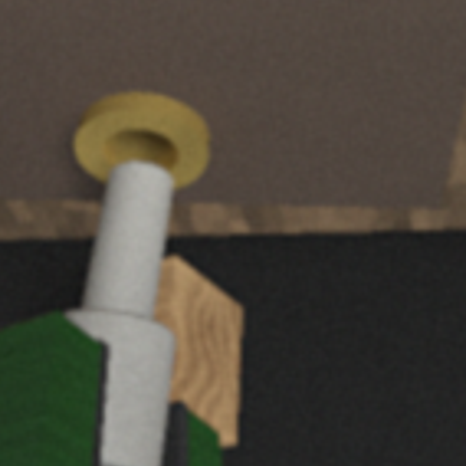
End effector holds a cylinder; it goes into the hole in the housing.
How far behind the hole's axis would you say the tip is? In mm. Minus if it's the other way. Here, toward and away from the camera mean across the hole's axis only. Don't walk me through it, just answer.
2
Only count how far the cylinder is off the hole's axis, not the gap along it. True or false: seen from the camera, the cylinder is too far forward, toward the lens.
False
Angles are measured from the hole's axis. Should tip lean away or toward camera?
away
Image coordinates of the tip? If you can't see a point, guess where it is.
(142,174)
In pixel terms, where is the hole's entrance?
(141,153)
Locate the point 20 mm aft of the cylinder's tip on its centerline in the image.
(116,322)
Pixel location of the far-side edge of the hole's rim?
(137,175)
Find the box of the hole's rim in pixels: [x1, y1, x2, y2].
[103, 129, 179, 175]
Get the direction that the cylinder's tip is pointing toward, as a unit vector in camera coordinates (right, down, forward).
[0.09, -0.78, 0.61]
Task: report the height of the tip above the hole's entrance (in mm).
2 mm
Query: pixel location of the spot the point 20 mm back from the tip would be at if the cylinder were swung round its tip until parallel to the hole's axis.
(120,313)
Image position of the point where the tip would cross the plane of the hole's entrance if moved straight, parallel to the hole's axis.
(144,160)
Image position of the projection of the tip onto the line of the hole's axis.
(139,166)
